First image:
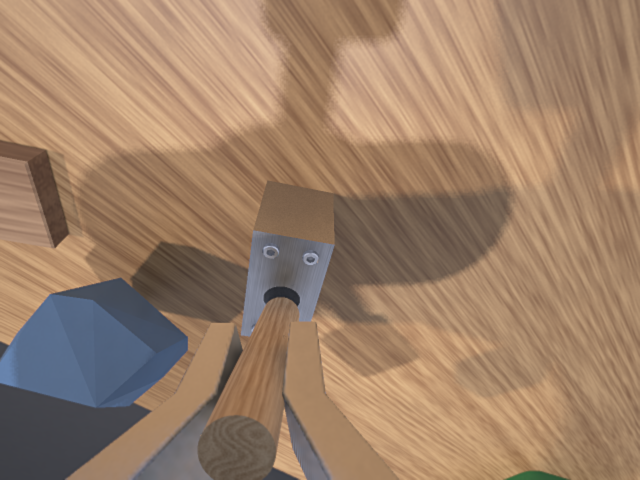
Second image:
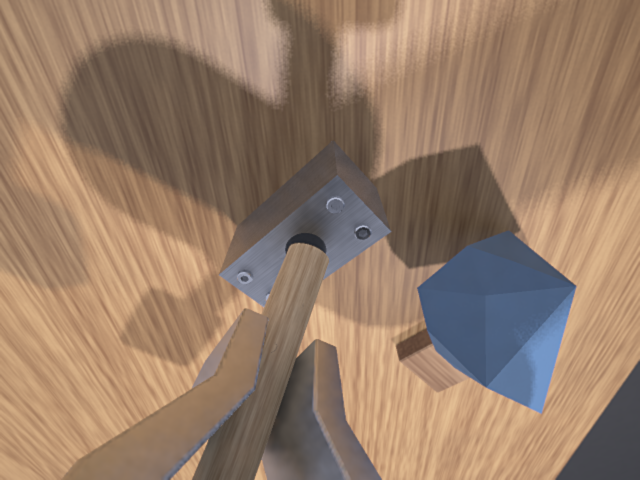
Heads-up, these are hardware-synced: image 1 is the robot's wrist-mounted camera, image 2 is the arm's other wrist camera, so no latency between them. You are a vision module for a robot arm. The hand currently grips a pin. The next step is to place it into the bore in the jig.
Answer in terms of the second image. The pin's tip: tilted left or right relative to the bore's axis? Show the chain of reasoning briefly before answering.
Tip at (308, 255)
30 mm back along its center line: (265, 368)
If it were straight, that would be at (305, 347)
The difference has a component of 41.2 px left
At about 4.85 px/mm, that's 41.2 / 4.85 = 8.5 mm
Its tail end leans asin(8.5 / 30) = 16° that way, so its tip points right
Answer: right
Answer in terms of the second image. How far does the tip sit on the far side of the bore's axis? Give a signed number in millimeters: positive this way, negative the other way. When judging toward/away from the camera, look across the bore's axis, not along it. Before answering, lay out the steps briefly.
The second image: tip at (308, 255), bore at (305, 250)
The first image: tip at (281, 315), bore at (281, 299)
Let g be the gap along the axis, d the offset away from the second image's camera, and s the offset to the right in the second image
s ≈ 0.9 mm
In the second image it looks 1.3 mm out along the axis: 0.58 g + 0.82 d - 0.01 s = 1.3
In the first image it looks 4.7 mm out along the axis: 0.74 g - 0.5 d + 0.44 s = 4.7
Solving: g = 4.7 mm, d = -1.7 mm
Answer: -1.7
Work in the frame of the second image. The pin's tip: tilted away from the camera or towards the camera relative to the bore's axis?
towards
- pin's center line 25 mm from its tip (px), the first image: (269, 352)
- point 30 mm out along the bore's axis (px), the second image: (301, 334)
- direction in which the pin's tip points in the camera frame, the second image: [0.30, -0.81, 0.50]
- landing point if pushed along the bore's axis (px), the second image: (309, 245)
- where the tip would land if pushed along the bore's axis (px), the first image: (282, 303)
